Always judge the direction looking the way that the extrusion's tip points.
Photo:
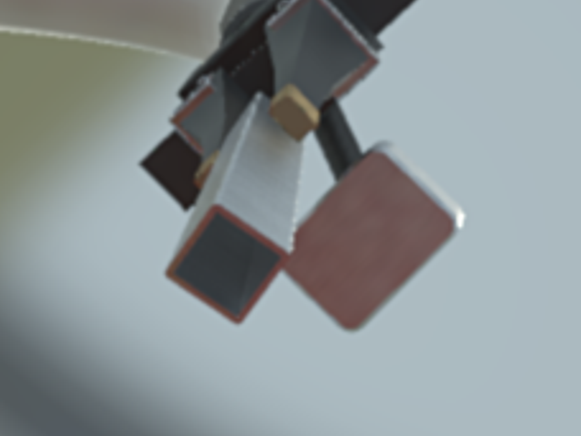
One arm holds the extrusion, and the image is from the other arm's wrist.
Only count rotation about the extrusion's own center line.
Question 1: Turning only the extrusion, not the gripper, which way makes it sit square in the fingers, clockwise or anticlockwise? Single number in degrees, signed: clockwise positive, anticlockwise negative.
-12
